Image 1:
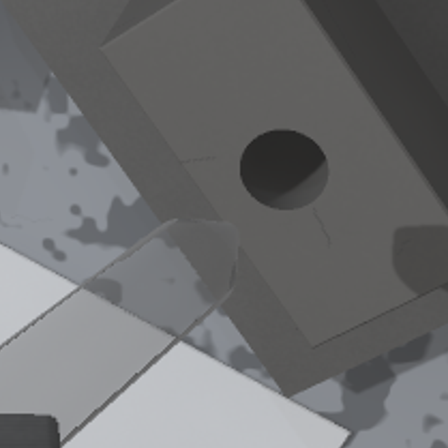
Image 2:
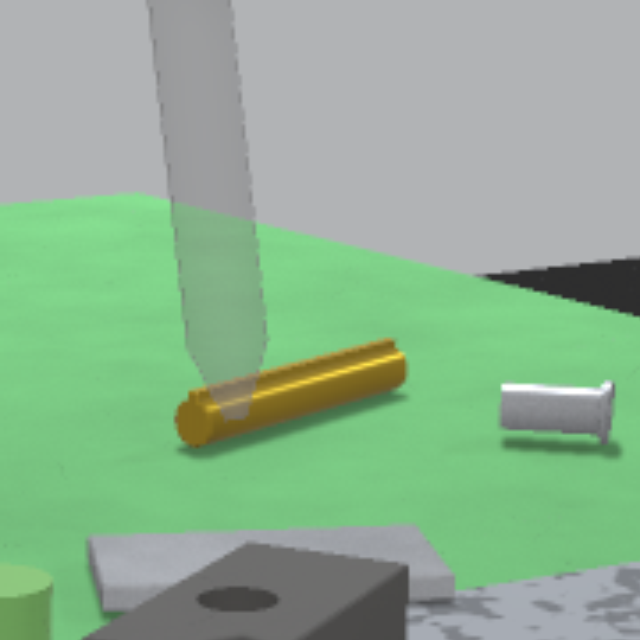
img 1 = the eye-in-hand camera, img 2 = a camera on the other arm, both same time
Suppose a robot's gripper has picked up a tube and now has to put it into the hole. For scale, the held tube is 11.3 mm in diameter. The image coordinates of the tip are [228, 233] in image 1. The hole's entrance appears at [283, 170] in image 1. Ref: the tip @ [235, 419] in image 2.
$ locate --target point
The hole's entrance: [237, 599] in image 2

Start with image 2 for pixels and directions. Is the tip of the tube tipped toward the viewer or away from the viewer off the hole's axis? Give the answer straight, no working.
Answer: Toward
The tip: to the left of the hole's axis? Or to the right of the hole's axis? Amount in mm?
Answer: Left, 0.5 mm
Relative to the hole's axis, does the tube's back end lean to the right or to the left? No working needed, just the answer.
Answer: Left
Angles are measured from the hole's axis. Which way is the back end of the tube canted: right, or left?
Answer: It's canted left.
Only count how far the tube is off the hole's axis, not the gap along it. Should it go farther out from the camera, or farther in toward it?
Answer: Farther in toward the camera, 4.7 mm.
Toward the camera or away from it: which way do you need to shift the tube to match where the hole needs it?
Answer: Toward
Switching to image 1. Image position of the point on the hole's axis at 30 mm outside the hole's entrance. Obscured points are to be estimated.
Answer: [260, 269]
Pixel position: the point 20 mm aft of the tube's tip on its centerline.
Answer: [150, 297]
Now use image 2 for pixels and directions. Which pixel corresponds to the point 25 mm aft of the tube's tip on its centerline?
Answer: [215, 235]
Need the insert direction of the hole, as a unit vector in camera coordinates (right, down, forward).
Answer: [0.00, 0.91, 0.42]
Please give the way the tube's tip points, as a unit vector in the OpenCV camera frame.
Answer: [0.12, 0.98, 0.14]
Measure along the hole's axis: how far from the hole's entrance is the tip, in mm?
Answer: 24.7 mm
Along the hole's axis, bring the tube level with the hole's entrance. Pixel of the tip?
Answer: [234, 589]
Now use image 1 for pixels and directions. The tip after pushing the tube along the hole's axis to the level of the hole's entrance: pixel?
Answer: [251, 155]
